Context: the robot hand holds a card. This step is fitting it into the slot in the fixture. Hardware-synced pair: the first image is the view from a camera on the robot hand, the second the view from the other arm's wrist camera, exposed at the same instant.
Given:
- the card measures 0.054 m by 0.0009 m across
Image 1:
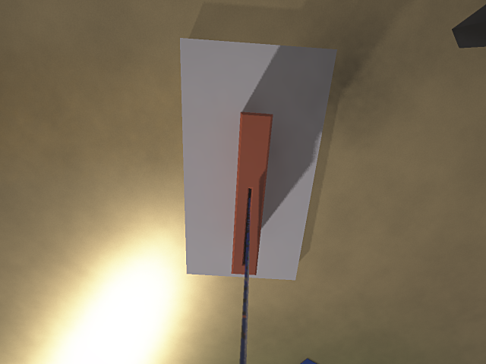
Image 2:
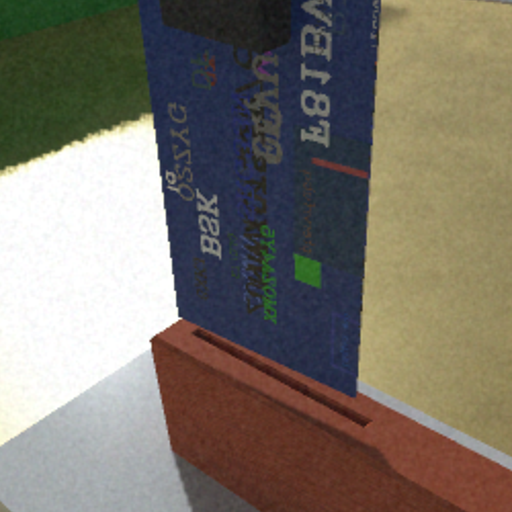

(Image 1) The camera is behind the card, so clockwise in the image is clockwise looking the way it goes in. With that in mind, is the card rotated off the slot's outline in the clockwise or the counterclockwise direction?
It's rotated off in the counterclockwise direction.
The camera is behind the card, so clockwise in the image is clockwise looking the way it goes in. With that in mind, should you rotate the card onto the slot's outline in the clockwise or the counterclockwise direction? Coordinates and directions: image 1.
Rotate it in the clockwise direction.
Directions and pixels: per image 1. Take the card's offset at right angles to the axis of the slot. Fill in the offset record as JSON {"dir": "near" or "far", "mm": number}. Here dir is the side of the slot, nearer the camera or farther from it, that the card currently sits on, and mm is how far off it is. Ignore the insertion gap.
{"dir": "far", "mm": 3.1}
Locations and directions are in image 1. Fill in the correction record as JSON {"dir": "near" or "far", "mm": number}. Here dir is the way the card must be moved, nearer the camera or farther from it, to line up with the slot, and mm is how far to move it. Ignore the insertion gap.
{"dir": "near", "mm": 3.1}
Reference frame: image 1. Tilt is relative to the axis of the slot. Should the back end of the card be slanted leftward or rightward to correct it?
It should be slanted rightward.
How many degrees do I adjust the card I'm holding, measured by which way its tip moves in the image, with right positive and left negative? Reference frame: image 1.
-2°
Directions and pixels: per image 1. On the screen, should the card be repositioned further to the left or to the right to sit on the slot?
It should be repositioned further to the left.
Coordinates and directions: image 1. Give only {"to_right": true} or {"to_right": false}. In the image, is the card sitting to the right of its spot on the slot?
{"to_right": true}
